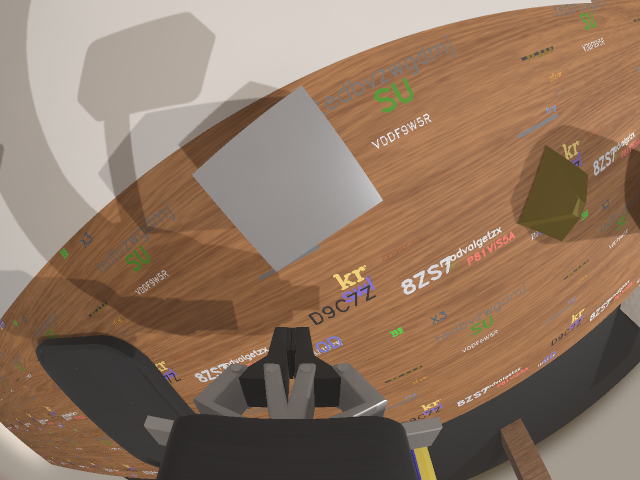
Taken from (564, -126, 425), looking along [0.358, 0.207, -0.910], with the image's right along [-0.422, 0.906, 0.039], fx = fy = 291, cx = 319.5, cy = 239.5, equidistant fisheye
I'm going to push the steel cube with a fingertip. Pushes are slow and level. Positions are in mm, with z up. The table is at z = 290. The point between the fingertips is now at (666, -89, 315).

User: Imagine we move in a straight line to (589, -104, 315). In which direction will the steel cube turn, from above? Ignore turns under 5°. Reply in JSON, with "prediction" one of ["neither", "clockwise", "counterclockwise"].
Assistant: {"prediction": "counterclockwise"}
